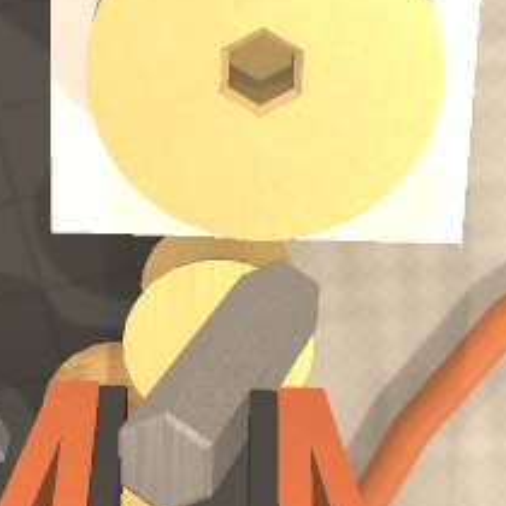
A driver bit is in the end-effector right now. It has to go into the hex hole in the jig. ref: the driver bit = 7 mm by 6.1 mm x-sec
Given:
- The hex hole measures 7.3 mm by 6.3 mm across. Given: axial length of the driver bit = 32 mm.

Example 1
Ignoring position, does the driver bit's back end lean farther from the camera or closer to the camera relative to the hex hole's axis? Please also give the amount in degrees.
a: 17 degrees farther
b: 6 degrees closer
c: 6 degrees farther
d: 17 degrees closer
b
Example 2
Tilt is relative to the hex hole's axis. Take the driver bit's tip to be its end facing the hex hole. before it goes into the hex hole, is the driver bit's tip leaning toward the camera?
no
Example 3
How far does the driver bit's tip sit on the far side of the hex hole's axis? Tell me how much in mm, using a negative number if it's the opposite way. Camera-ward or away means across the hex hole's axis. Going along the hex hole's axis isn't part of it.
3.8
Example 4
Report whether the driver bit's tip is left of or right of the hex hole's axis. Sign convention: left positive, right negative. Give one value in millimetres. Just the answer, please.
-1.0
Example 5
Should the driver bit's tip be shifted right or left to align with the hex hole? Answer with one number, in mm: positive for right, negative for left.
-1.0
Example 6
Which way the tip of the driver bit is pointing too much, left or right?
It points too much to the right.
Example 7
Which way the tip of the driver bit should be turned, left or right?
It should be turned to the left.
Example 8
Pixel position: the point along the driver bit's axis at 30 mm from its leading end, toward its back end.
(173, 452)
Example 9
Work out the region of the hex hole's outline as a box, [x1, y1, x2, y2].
[228, 38, 294, 106]
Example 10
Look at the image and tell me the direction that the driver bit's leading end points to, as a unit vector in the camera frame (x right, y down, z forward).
[0.26, -0.28, 0.93]
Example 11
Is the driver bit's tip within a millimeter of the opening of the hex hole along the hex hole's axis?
No
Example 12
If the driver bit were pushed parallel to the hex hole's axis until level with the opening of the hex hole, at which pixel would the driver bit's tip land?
(273, 110)
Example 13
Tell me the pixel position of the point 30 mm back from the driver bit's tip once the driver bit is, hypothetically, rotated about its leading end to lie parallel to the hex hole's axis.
(288, 499)
